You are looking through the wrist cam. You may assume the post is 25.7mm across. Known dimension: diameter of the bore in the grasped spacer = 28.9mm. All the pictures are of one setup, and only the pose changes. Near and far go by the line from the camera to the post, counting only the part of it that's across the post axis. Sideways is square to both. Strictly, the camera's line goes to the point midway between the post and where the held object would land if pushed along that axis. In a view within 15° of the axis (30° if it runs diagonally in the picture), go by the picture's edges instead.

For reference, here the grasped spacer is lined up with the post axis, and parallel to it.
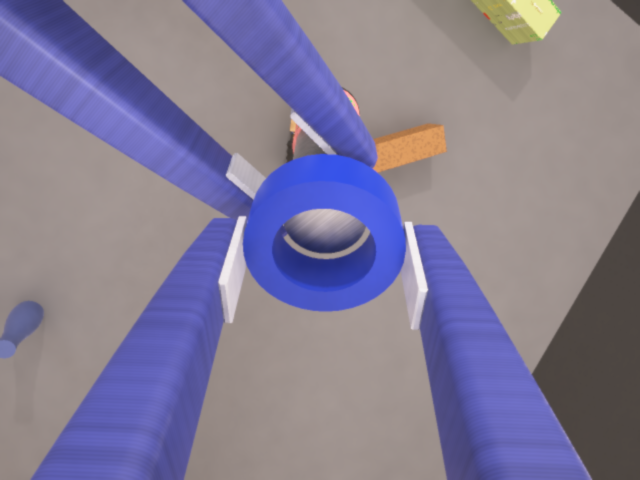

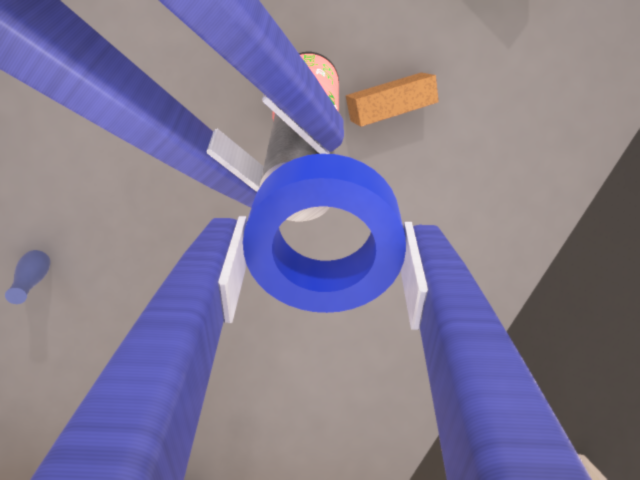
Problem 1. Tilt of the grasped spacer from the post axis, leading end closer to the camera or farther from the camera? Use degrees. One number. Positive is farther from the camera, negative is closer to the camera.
9
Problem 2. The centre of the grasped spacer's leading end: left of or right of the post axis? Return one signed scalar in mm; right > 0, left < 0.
9.7
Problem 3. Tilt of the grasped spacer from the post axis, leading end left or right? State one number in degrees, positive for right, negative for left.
1
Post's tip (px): (297, 192)
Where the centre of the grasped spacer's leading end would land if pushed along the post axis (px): (326, 185)
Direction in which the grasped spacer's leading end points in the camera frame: [0.03, -0.55, 0.83]

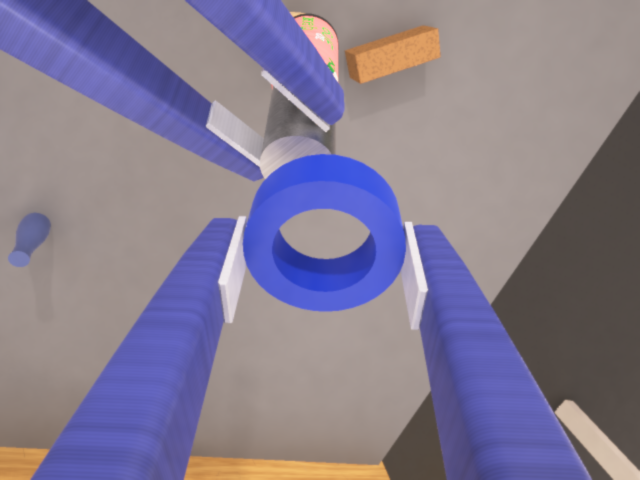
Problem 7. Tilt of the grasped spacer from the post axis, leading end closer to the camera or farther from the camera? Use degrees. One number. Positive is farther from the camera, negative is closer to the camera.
13
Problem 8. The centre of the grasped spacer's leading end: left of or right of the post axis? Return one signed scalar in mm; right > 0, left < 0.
9.8
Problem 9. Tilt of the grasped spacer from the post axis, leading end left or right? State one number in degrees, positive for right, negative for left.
1
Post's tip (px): (297, 167)
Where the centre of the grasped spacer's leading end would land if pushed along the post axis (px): (326, 168)
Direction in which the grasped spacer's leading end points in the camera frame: [0.03, -0.58, 0.81]

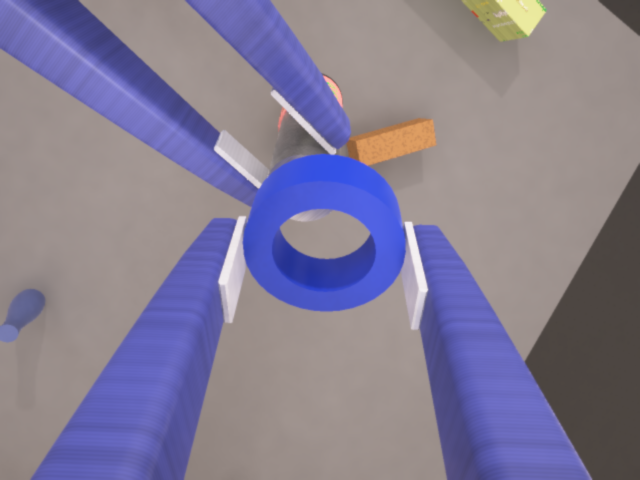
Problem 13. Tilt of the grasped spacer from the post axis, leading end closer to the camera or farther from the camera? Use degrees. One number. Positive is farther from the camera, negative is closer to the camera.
0
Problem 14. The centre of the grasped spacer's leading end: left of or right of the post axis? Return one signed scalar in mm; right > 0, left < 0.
7.7
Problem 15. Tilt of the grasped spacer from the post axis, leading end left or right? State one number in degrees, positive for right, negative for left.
1
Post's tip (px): (303, 189)
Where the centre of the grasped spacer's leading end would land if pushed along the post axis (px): (326, 191)
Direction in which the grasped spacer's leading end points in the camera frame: [0.04, -0.59, 0.81]

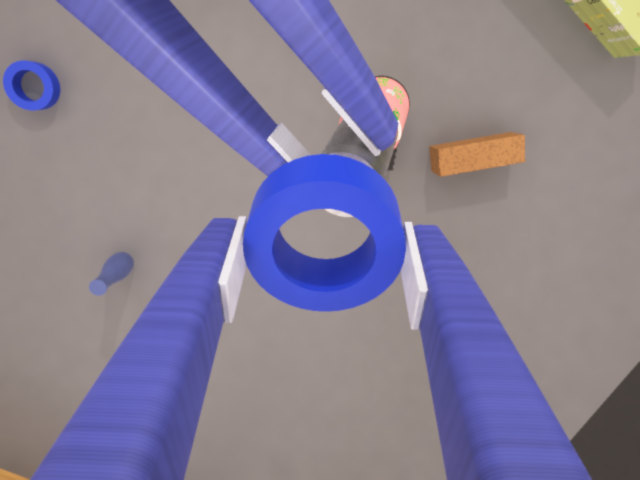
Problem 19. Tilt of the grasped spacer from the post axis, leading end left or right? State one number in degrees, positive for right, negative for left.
-13
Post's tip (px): (343, 185)
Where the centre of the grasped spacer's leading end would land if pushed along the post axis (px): (344, 180)
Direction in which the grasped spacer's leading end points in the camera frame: [0.03, -0.58, 0.81]

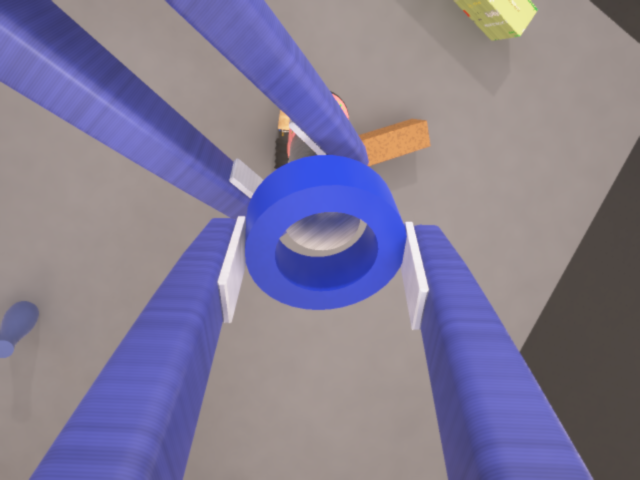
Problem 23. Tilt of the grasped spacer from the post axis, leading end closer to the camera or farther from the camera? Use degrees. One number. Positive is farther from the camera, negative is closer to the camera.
-2
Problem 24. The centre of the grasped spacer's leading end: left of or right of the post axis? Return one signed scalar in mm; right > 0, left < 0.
-0.2
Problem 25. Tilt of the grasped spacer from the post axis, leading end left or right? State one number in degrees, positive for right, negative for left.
-5
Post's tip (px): (321, 219)
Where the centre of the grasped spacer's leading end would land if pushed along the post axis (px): (320, 200)
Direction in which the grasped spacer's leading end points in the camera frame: [-0.10, -0.62, 0.77]
